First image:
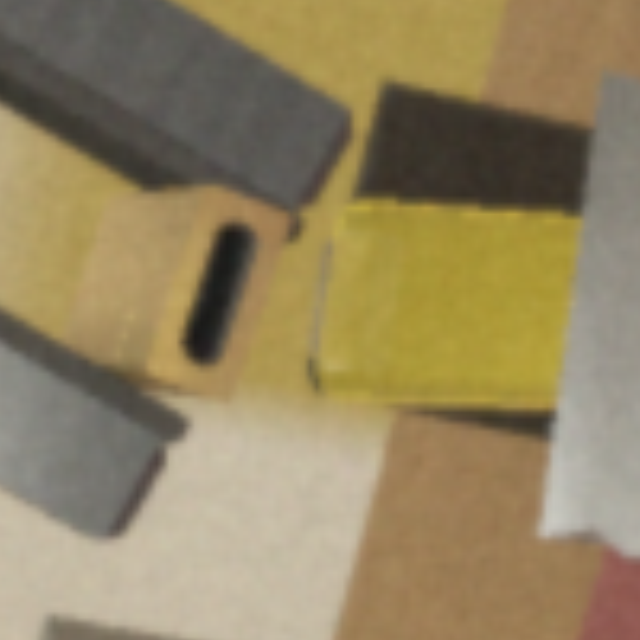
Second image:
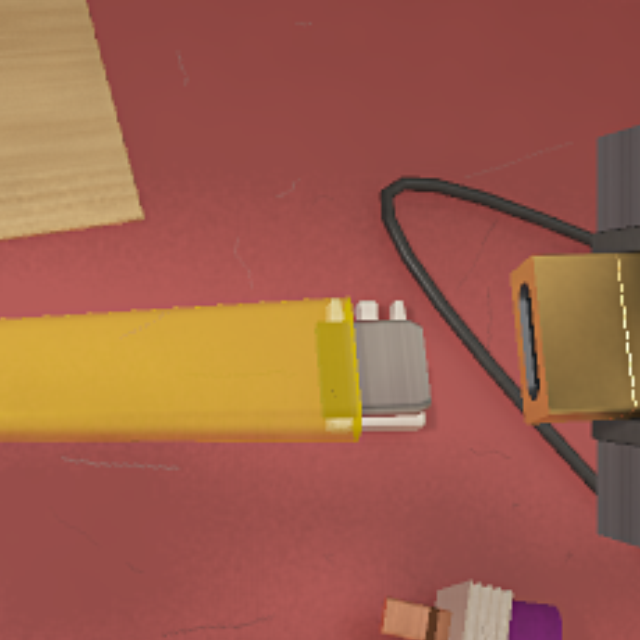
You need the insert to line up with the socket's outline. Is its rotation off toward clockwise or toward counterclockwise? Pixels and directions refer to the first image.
It's off toward counterclockwise.
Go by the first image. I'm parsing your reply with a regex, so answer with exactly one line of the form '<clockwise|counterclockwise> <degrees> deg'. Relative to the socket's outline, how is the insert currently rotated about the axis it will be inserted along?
counterclockwise 11.3 deg
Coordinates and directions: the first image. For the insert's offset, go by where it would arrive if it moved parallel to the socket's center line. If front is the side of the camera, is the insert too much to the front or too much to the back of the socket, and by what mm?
Too much to the back, 4.9 mm.
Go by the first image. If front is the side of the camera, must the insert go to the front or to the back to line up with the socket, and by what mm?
To the front, 4.9 mm.
